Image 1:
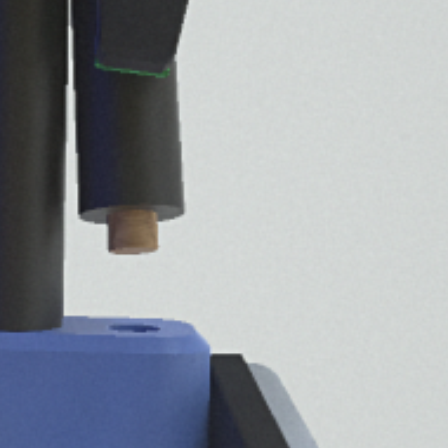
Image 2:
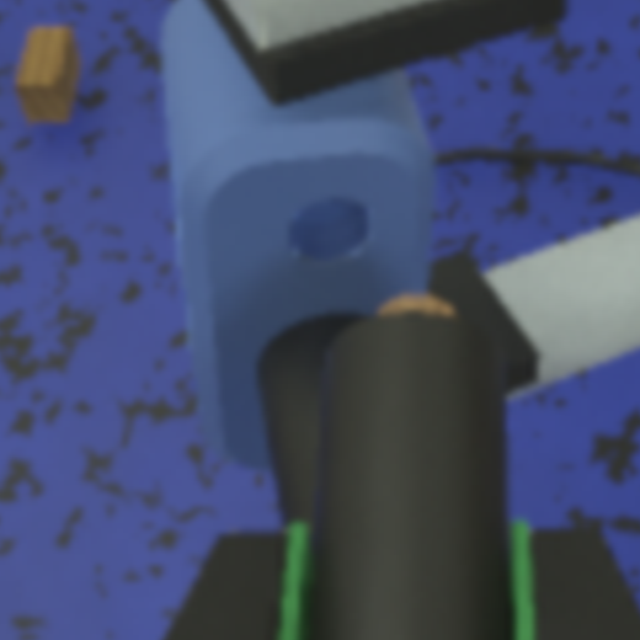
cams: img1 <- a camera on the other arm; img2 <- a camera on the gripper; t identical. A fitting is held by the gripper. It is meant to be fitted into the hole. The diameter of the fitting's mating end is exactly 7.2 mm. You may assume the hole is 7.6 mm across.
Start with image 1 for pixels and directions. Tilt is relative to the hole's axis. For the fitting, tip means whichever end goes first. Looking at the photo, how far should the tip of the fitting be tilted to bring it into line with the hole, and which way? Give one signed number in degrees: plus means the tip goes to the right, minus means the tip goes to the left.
-4°

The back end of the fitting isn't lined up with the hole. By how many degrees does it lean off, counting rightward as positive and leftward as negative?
-4°

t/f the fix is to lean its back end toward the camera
true

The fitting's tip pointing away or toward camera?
toward

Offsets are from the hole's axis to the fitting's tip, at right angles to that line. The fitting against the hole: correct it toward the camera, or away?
away

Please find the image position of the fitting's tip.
(133, 251)

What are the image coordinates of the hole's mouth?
(133, 327)

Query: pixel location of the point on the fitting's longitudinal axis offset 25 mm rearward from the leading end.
(125, 82)

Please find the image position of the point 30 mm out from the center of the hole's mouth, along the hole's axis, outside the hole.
(138, 124)

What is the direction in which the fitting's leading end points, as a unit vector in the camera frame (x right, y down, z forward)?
[0.03, 0.98, -0.18]

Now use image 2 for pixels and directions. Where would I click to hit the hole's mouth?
(331, 231)

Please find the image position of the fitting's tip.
(416, 321)

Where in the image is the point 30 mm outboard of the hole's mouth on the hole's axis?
(394, 497)

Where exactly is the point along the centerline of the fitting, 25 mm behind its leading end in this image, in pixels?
(411, 577)

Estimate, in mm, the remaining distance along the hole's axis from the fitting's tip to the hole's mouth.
11.7 mm

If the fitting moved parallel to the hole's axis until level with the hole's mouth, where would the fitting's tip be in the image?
(390, 229)

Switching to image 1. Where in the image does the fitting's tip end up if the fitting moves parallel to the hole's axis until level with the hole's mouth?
(131, 333)

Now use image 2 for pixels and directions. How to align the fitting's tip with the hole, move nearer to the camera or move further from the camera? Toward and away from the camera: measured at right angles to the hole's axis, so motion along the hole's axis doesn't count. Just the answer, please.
nearer

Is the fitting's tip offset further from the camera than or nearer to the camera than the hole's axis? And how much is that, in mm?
further, 1.6 mm
